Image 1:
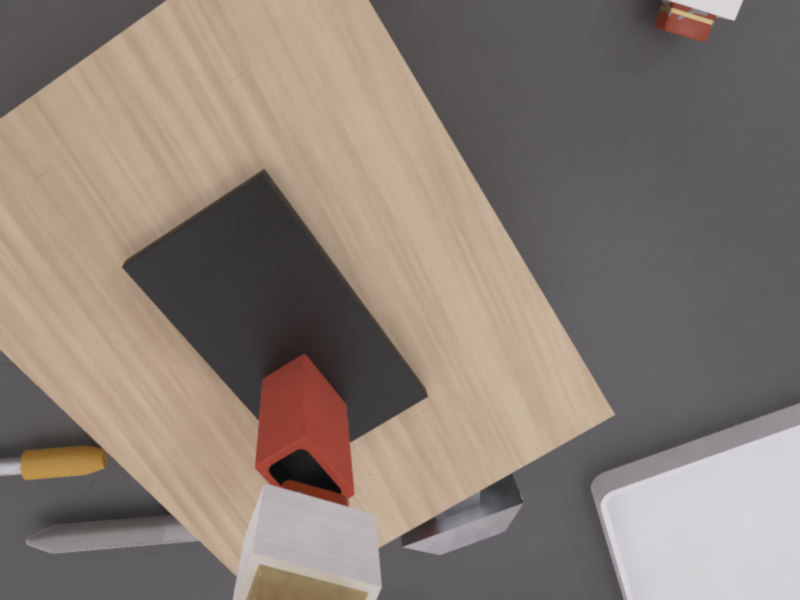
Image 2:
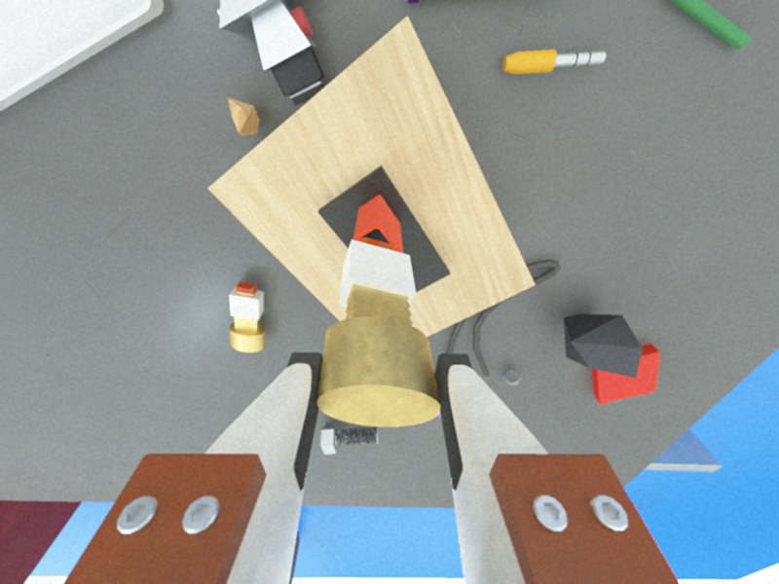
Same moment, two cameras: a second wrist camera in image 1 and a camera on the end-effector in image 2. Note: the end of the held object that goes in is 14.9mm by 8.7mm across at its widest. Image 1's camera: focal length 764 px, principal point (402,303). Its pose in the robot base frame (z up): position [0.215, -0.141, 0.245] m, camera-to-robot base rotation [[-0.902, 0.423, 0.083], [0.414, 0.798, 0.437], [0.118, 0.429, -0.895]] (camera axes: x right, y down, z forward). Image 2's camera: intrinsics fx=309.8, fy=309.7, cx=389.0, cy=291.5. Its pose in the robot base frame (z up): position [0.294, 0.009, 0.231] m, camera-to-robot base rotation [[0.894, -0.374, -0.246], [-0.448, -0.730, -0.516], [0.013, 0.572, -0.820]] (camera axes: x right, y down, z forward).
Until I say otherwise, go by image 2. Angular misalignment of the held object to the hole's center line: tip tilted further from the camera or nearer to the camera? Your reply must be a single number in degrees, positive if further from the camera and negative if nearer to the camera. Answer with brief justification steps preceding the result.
If it were straight, the held object would be seen about 27° from end-on
It's seen about 35° from end-on
Its back end leans 35 - 27 = 8° further from the camera, so its tip points nearer to the camera
=> -8
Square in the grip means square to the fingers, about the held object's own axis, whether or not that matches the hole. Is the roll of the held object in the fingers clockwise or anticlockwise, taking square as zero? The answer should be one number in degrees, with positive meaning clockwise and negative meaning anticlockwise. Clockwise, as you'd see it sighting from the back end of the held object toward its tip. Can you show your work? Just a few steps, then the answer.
Across its tip, its midline runs from (359,244) to (391,253)
Square in the fingers, that would run from (358,249) to (392,248)
So it's rolled about 18° clockwise
=> 18
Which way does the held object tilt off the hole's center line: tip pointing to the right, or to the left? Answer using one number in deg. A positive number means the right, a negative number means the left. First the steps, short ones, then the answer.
Tip at (375,248)
50 mm back along its center line: (379,344)
If it were straight, that would be at (371,328)
The difference has a component of 8.1 px to the right
At about 3.4 px/mm, that's 8.1 / 3.4 = 2.4 mm
Its back end leans asin(2.4 / 50) = 3° that way, so its tip points to the left
=> -3
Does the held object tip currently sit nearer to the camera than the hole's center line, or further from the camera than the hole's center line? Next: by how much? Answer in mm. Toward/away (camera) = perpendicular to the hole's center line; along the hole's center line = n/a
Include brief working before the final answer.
Image 2: tip at (375,248), hole at (378,247)
Image 1: tip at (311,503), hole at (305,481)
Let g be the gap along the axis, d the offset away from image 2's camera, and s the offset to the right in image 2
s ≈ -1.3 mm
In image 2 it looks 0.7 mm out along the axis: 0.45 g + 0.89 d + 0.01 s = 0.7
In image 1 it looks 4.7 mm out along the axis: 0.62 g - 0.78 d - 0.04 s = 4.7
Solving: g = 5.2 mm, d = -1.8 mm
=> 1.8 mm nearer
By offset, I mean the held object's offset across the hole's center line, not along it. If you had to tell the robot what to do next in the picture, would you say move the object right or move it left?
I'd say move it right.
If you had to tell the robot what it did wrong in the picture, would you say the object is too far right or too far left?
I'd say it's too far left.
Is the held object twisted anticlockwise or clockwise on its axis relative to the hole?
Anticlockwise
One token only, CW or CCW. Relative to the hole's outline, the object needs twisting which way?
CW
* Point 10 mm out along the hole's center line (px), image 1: (305,512)
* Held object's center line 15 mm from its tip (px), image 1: (309,545)
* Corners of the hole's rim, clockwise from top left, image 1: (264,468), (303,445), (345,494), (308,515)
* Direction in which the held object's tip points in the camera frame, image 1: [-0.08, -0.30, 0.95]
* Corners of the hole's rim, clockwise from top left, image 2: (358,239), (377,226), (398,255), (379,266)
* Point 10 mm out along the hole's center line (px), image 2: (378,258)
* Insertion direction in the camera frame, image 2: [-0.01, -0.57, 0.82]
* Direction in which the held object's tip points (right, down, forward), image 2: [-0.05, -0.68, 0.73]
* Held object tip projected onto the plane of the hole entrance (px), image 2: (376,243)
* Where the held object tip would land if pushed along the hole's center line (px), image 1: (311,488)
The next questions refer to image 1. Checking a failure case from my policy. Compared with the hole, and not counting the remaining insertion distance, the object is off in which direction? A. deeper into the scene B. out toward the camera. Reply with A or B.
A
